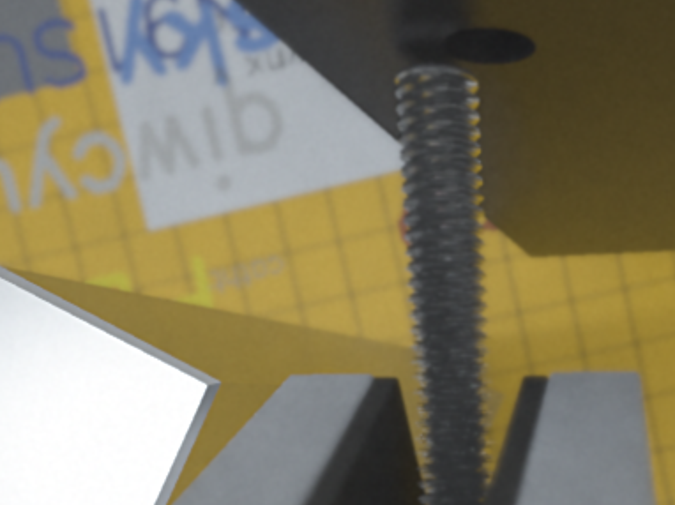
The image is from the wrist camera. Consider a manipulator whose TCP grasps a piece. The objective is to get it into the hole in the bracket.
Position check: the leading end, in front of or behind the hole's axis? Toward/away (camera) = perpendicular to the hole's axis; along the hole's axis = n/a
Behind

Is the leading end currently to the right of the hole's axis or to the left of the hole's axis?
Left

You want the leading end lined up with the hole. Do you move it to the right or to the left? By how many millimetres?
3.2 mm right
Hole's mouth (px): [489, 46]
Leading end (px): [436, 77]
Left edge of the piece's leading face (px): [394, 76]
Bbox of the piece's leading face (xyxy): [395, 61, 476, 91]
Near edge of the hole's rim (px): [489, 27]
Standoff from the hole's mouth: 0.8 mm
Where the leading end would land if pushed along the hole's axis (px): [435, 63]
